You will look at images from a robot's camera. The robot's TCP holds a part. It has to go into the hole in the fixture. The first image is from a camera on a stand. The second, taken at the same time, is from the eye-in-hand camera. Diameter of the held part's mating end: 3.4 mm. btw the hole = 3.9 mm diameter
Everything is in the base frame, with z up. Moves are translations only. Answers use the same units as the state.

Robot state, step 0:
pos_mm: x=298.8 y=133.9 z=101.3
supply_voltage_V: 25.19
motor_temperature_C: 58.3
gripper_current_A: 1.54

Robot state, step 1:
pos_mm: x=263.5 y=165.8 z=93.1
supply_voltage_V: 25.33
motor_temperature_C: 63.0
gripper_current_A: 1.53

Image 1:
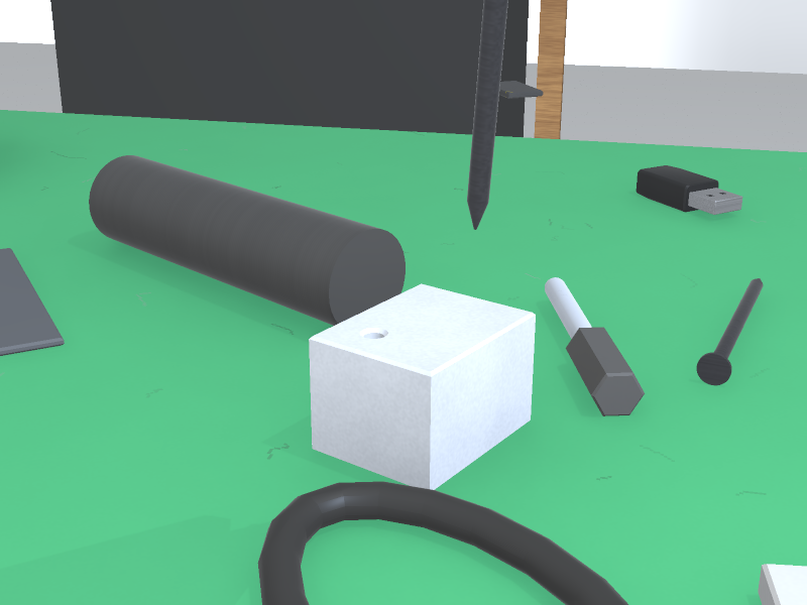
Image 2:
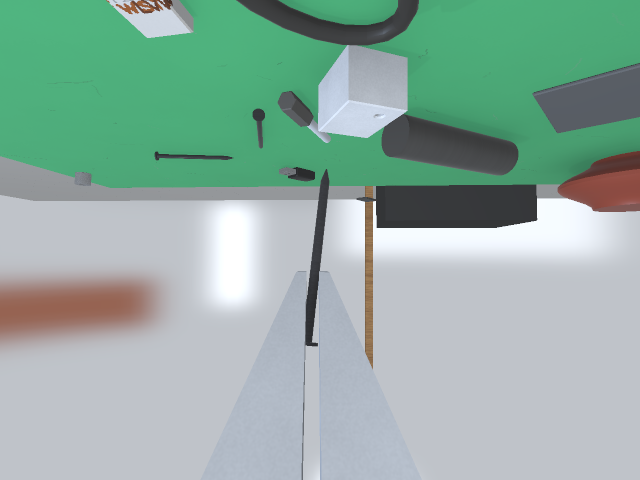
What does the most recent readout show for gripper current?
1.53 A
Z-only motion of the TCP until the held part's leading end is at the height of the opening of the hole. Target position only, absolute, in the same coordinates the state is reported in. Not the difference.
x=263.5 y=165.8 z=63.6
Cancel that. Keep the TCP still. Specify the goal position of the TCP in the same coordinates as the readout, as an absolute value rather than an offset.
x=263.5 y=165.8 z=93.1
